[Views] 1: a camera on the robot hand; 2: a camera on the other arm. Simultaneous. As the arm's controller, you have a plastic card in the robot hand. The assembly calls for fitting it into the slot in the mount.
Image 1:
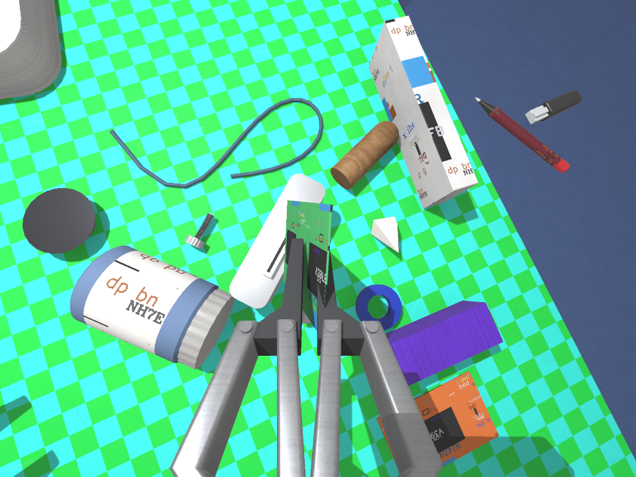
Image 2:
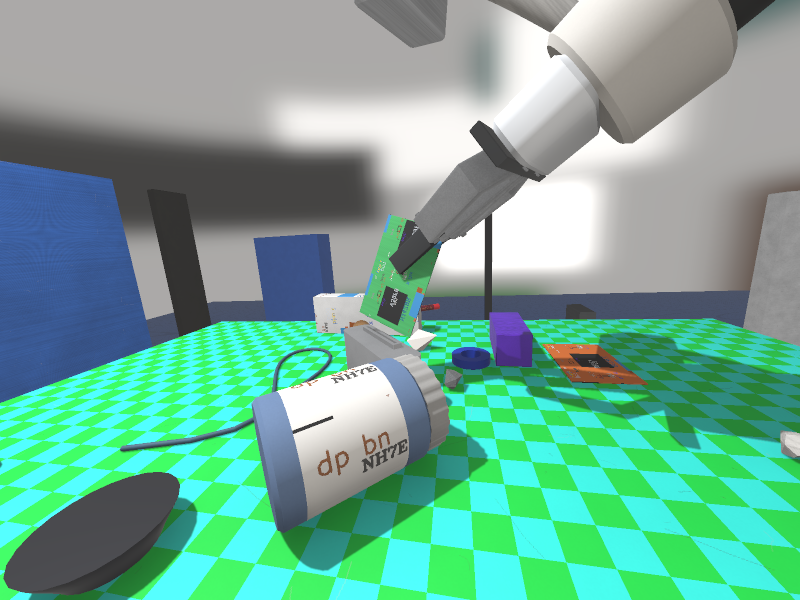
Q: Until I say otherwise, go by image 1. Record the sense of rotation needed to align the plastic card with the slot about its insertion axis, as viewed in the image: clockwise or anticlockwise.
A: clockwise
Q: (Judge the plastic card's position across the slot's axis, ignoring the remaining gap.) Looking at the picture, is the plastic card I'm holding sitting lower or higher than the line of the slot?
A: lower
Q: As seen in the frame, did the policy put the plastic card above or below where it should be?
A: Below
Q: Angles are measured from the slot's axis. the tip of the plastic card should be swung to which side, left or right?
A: right
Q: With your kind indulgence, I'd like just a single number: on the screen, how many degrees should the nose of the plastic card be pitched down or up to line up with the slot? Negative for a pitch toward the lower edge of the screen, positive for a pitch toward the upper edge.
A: -17°
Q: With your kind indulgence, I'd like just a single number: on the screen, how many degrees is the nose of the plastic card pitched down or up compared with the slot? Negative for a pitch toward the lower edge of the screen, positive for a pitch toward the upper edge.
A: +17°
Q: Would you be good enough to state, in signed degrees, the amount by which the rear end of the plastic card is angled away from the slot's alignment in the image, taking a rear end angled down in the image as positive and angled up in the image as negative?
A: +17°
